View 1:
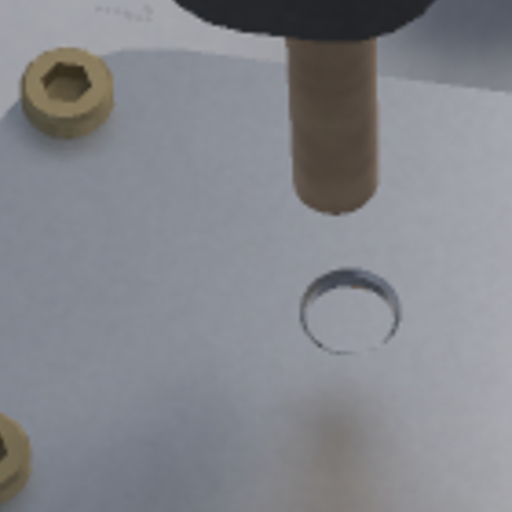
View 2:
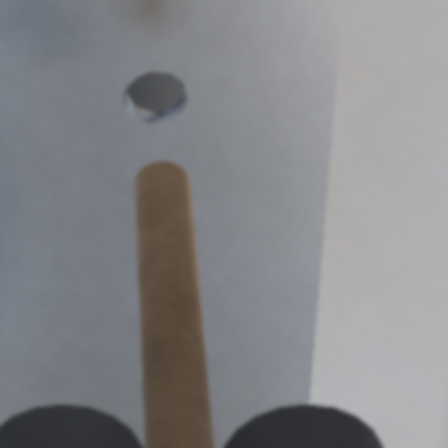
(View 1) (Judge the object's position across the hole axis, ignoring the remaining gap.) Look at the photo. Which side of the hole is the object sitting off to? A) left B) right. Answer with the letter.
A

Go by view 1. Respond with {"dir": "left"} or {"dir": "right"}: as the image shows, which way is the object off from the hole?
{"dir": "left"}

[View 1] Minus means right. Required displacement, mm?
-1 mm
